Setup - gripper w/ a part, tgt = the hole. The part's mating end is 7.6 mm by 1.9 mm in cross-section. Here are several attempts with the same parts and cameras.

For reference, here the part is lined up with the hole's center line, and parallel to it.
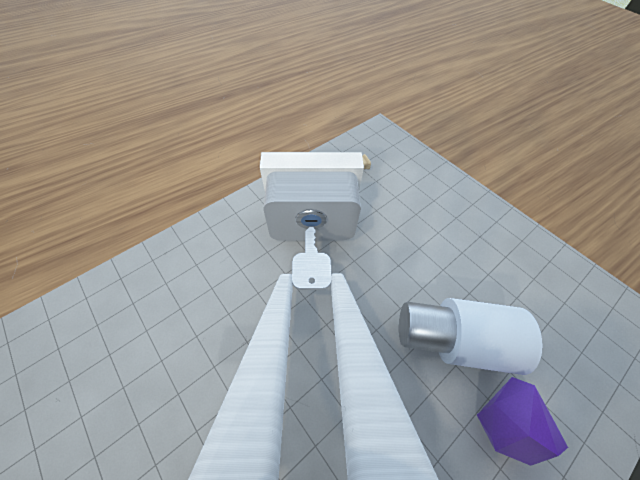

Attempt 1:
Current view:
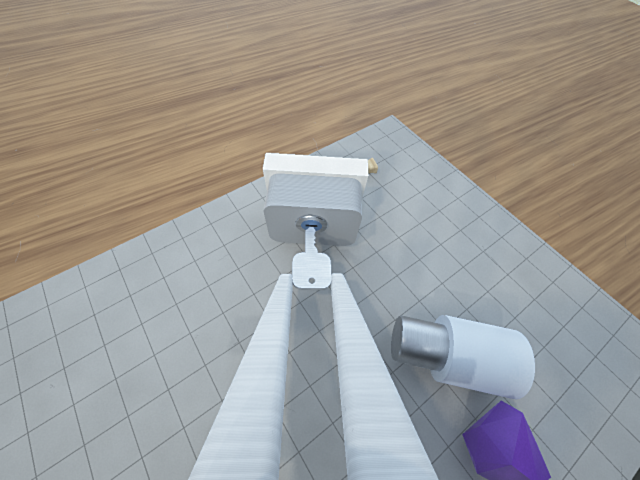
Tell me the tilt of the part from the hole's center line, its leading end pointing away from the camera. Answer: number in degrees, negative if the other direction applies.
2
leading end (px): (311, 227)

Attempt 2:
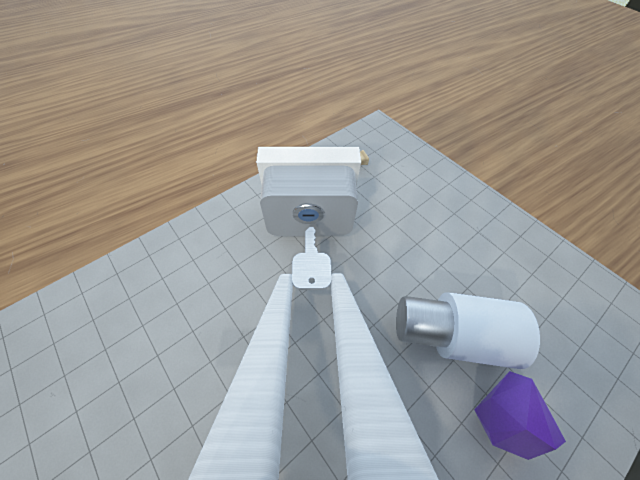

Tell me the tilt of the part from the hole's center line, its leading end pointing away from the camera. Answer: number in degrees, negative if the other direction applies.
0
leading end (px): (311, 227)

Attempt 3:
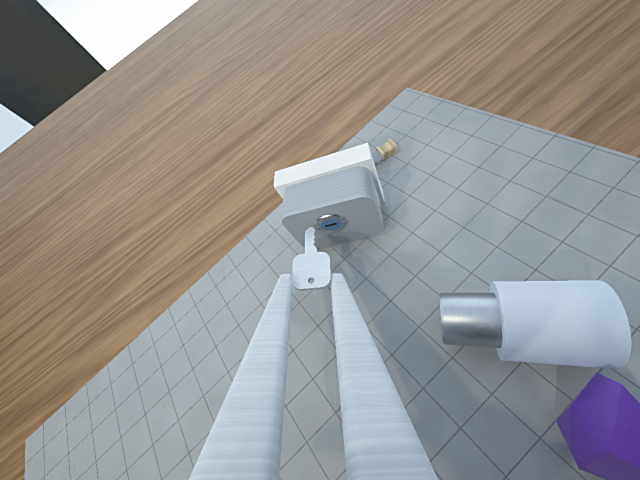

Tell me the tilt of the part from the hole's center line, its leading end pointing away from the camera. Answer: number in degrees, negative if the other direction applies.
0
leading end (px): (311, 227)

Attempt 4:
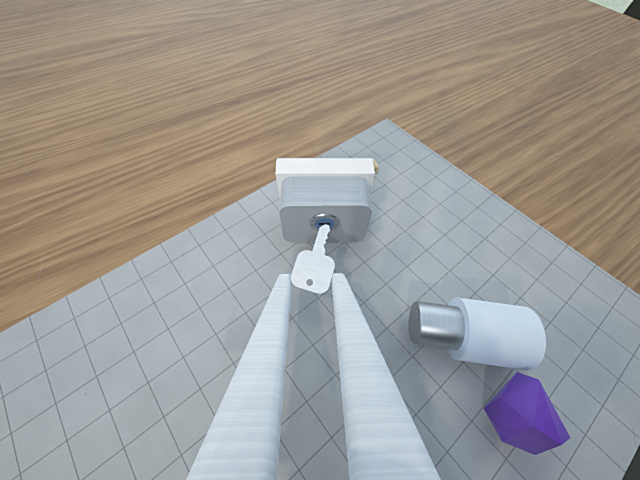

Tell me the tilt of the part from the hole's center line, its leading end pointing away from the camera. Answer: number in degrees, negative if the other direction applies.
-12
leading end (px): (326, 225)

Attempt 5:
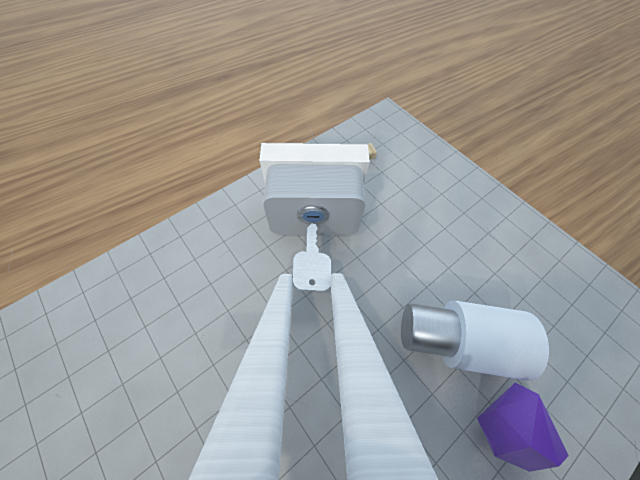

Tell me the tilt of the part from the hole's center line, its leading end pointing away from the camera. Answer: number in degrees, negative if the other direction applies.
-5
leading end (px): (313, 224)

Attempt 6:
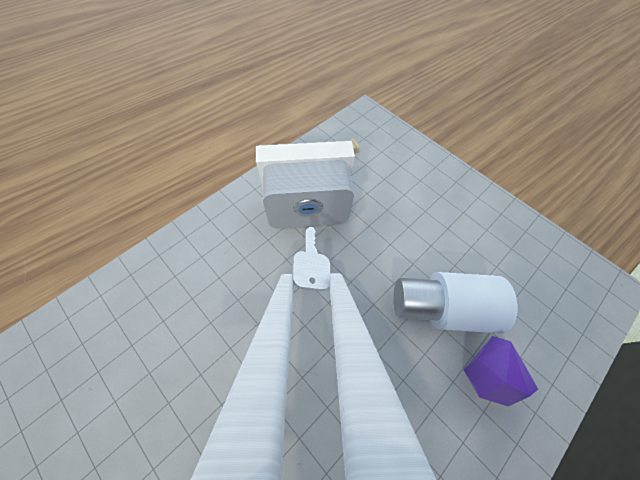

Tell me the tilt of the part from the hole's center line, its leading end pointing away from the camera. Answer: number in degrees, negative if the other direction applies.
5
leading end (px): (311, 227)

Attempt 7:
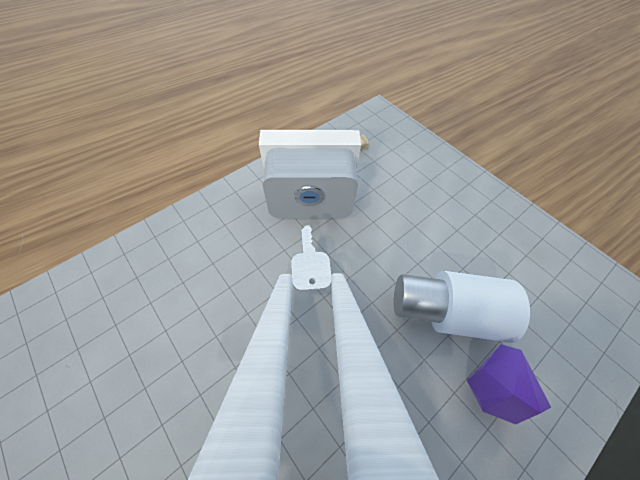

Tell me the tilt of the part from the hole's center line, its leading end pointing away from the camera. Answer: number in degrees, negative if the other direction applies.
-2
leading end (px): (307, 226)
